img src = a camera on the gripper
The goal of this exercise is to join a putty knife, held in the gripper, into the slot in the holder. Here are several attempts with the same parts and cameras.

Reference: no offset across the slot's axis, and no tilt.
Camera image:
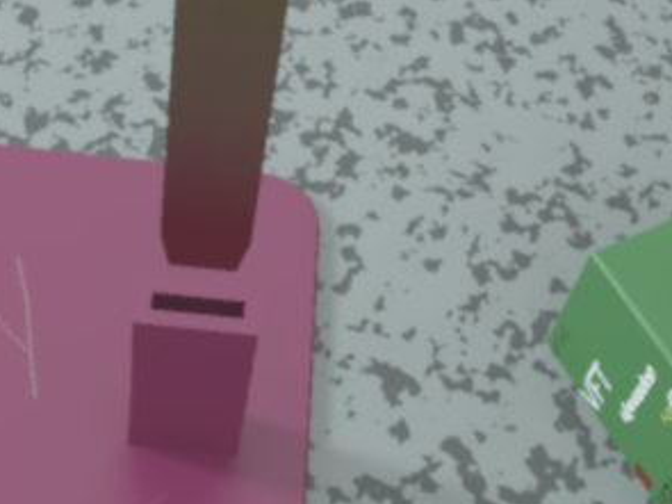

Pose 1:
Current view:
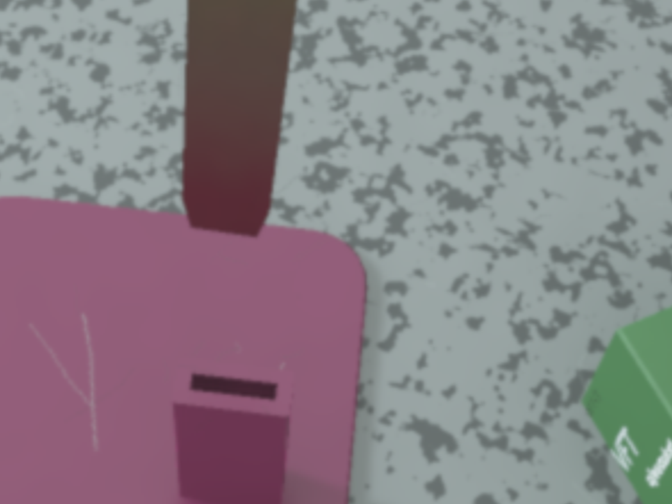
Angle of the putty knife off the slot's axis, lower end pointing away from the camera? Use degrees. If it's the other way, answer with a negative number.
+1
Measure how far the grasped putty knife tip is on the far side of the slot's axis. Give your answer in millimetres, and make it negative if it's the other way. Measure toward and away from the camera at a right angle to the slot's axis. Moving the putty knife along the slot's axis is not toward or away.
+8.9
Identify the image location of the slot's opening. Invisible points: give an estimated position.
(233, 386)

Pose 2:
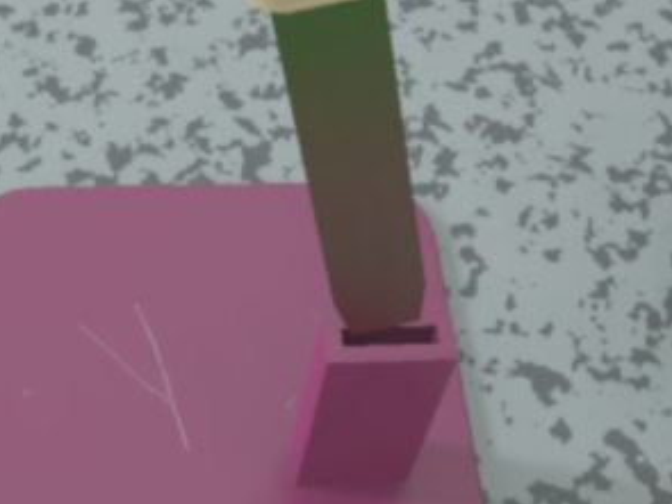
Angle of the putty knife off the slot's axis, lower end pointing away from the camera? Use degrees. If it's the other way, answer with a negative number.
-1
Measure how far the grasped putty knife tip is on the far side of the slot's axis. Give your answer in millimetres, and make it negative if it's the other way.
-1.9
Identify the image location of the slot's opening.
(390, 335)

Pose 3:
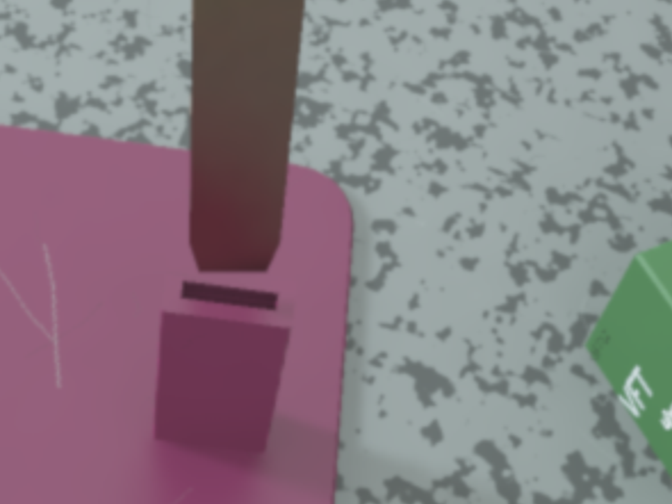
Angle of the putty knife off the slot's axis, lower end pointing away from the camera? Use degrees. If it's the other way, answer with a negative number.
0
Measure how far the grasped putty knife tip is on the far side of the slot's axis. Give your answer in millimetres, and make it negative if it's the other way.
+1.7
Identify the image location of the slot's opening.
(229, 295)

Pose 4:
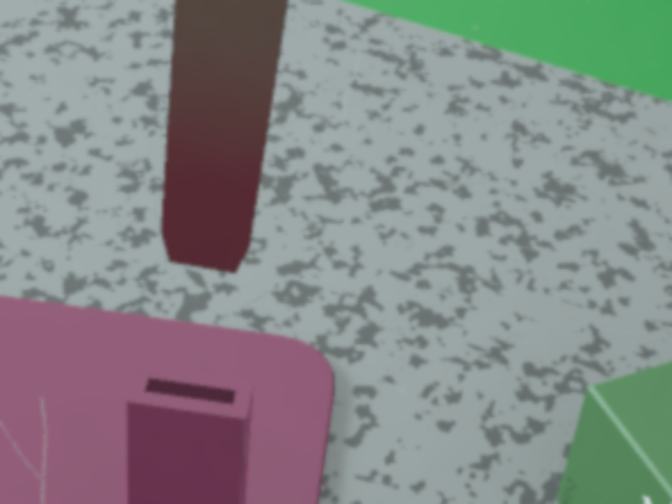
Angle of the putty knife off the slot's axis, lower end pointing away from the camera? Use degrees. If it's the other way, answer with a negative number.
+15
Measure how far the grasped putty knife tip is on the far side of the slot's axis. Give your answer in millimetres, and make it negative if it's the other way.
-2.1
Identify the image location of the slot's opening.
(190, 390)
